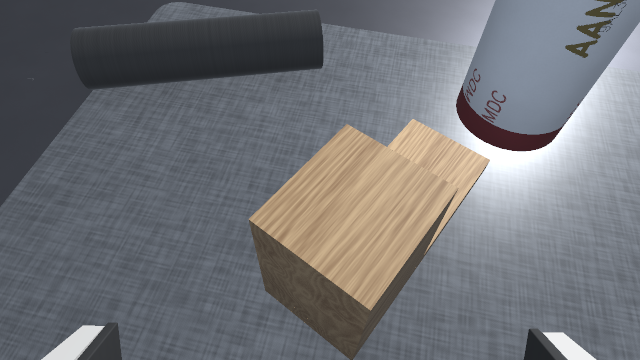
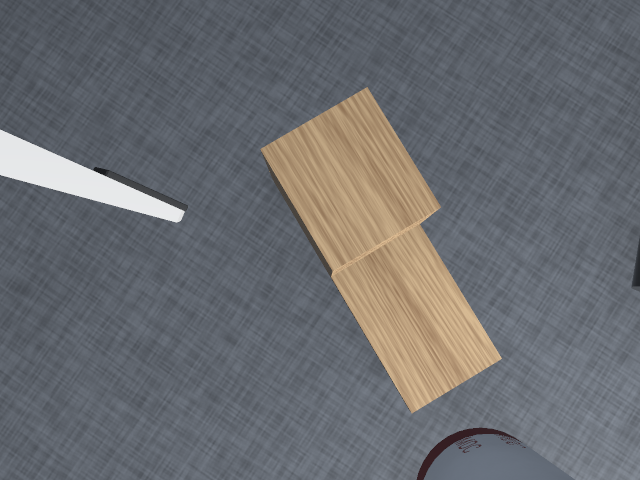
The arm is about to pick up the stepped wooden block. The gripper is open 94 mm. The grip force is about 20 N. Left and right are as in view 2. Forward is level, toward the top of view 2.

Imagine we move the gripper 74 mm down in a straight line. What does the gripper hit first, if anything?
Nothing
